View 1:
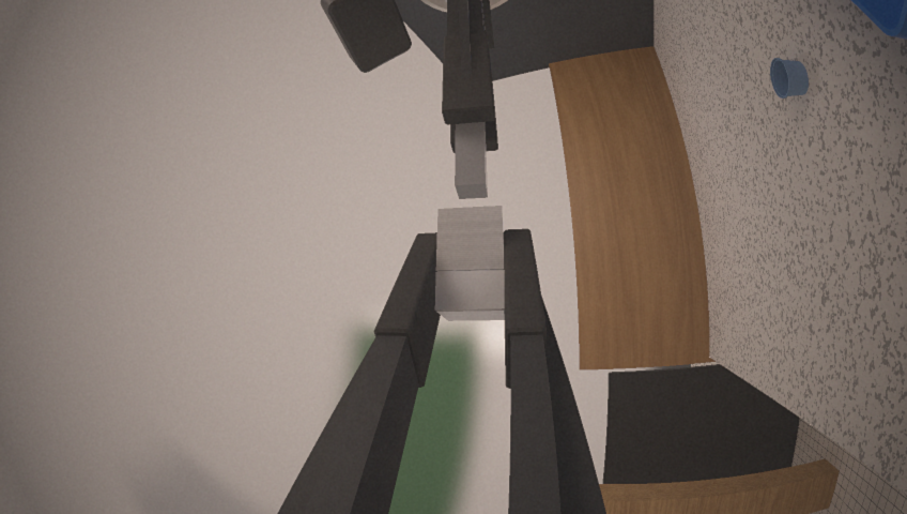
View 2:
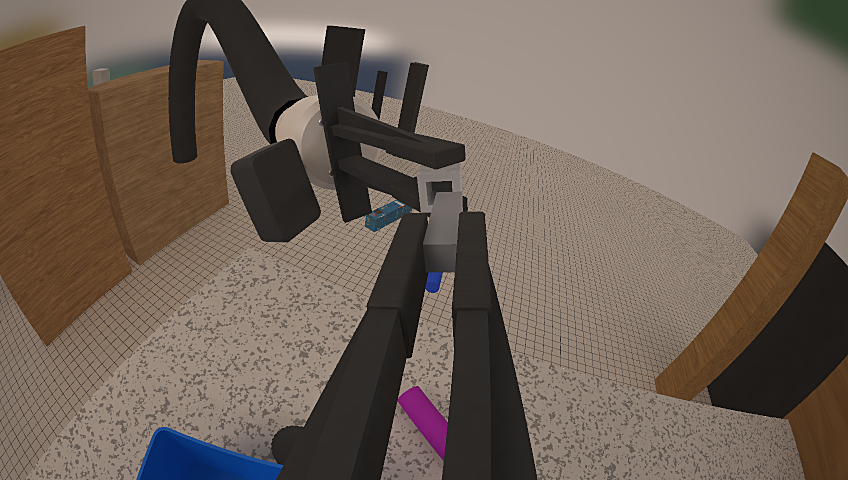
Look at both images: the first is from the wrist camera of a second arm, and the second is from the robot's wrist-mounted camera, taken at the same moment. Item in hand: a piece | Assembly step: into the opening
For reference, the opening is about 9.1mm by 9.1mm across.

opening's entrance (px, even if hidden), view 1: (473, 220)
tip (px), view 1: (471, 191)
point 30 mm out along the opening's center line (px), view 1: (471, 126)
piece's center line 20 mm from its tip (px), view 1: (471, 133)
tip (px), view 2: (449, 203)
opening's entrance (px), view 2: (439, 193)
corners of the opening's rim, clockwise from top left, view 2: (425, 181), (451, 180), (453, 204), (428, 205)
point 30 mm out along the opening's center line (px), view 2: (430, 236)
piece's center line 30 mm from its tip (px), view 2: (441, 255)
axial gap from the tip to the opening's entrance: 10 mm
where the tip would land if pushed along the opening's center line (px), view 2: (451, 191)
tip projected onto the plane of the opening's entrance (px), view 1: (472, 226)

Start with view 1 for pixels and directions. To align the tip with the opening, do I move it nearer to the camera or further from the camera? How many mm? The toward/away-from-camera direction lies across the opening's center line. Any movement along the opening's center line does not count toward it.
nearer, 4 mm

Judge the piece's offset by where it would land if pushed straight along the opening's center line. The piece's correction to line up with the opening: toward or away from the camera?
Toward

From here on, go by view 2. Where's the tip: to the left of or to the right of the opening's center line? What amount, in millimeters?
right, 4 mm

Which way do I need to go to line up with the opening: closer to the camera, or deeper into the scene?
Deeper into the scene.
